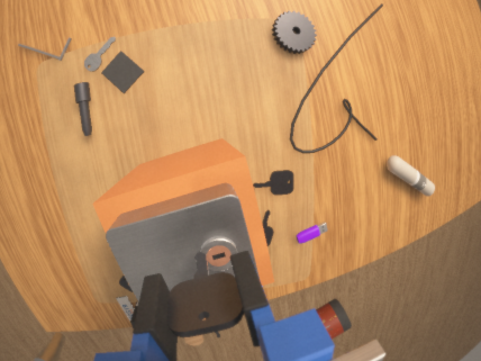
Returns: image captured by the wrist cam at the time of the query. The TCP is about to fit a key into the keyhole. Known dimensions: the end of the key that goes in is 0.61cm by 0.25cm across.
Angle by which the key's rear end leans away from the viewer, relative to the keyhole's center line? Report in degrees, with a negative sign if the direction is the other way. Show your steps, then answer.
Leading end at [199, 254]
30 mm back along its center line: [203, 297]
If it were straight, that would be at [200, 293]
The difference has a component of 3.7 px away from the viewer
At about 1.97 px/mm, that's 3.7 / 1.97 = 1.9 mm
Its rear end leans asin(1.9 / 30) = 4° that way, so its leading end points toward the viewer
Answer: +4

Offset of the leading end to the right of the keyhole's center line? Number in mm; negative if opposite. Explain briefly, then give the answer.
Leading end at [199, 254], keyhole at [218, 256]
Gap along the axis ≈ 2.1 mm
Pushed straight in, it lands at [199, 252]
Its miss has a component of 18.7 px to the left
Scale that way ≈ 2.04 px/mm
Offset = 18.7 / 2.04 = 9.2 mm
Answer: -9.2

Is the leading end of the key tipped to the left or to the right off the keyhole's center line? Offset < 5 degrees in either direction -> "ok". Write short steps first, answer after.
Leading end at [199, 254]
30 mm back along its center line: [203, 297]
If it were straight, that would be at [200, 293]
The difference has a component of 2.3 px to the right
At about 2.63 px/mm, that's 2.3 / 2.63 = 0.9 mm
Its rear end leans asin(0.9 / 30) = 2° that way, so its leading end points to the left
Answer: ok

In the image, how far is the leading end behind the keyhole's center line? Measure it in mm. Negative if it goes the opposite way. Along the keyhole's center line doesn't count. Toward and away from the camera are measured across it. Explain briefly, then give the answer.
Leading end at [199, 254], keyhole at [218, 256]
Gap along the axis ≈ 2.1 mm
Pushed straight in, it lands at [199, 252]
Its miss has a component of 5.6 px toward the viewer
Scale that way ≈ 1.73 px/mm
Offset = 5.6 / 1.73 = 3.2 mm
Answer: -3.2
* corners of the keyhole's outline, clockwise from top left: [211, 255], [224, 252], [225, 256], [213, 260]
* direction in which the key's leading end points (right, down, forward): [-0.05, -0.33, 0.94]
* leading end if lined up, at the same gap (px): [219, 258]
